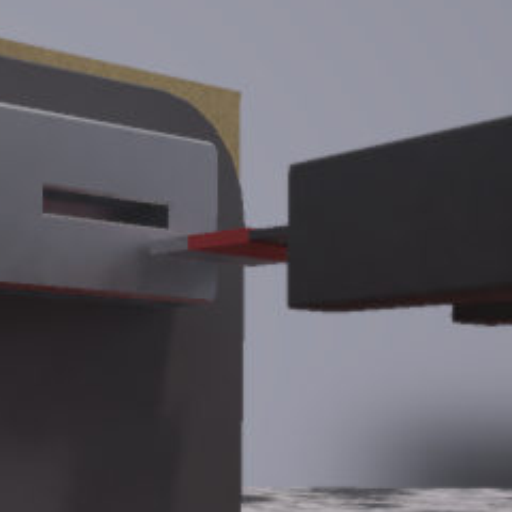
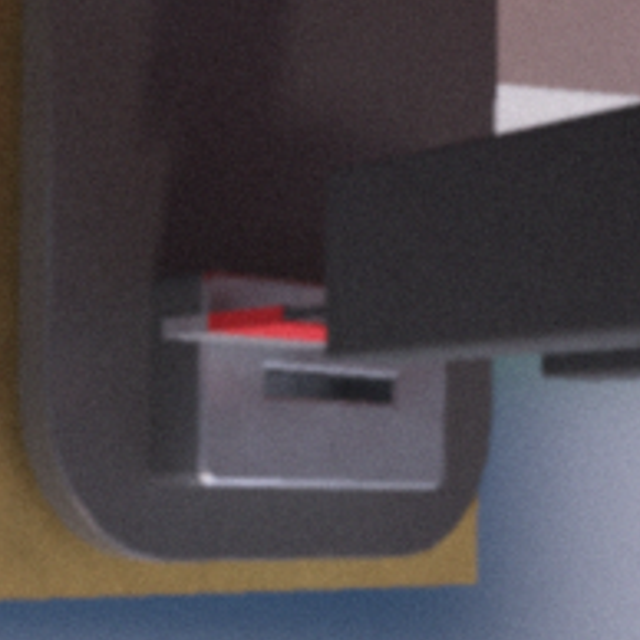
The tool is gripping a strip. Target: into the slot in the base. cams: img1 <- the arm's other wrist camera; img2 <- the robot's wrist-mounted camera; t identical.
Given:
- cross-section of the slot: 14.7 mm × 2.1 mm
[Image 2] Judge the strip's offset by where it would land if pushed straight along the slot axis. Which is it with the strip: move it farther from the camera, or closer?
Move it farther from the camera, 10.6 mm.

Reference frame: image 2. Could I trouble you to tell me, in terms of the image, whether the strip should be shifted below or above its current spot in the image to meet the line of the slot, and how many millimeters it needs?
Below, 4.1 mm

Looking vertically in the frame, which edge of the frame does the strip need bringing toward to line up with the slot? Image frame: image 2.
The bottom edge

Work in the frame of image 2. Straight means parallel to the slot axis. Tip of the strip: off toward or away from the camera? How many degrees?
Away, 2°

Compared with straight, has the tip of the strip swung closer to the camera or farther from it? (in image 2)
farther
